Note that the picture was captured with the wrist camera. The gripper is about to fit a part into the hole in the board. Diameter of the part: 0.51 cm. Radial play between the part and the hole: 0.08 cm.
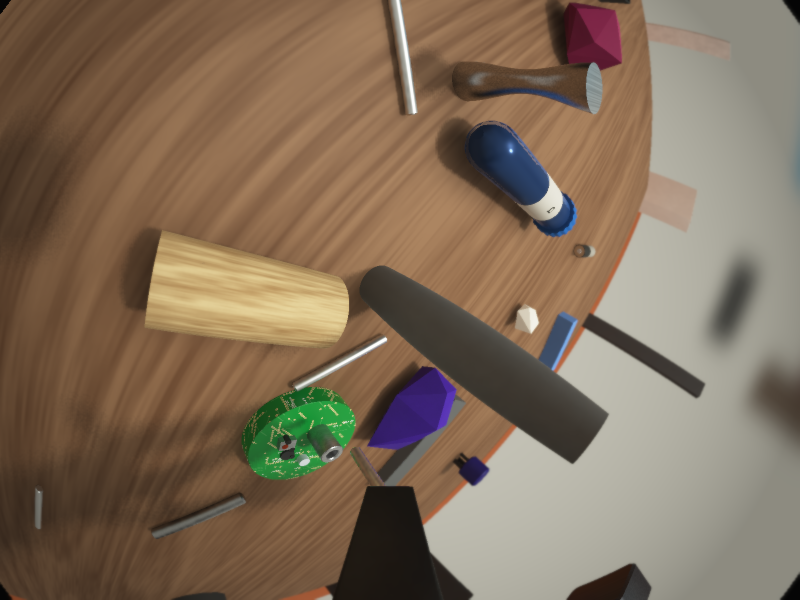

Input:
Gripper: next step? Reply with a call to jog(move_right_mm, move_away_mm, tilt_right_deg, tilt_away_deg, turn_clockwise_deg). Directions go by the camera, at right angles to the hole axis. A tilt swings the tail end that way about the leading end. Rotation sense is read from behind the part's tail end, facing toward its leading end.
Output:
jog(-9.7, 15.0, 5, 8, 0)
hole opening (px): (332, 454)
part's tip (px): (354, 449)
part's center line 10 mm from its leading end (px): (365, 466)
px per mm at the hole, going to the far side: 1.0
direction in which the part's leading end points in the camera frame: [-0.52, -0.37, 0.77]
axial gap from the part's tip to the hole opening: 11.8 mm
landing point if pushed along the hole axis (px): (340, 431)
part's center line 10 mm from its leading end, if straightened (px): (367, 466)
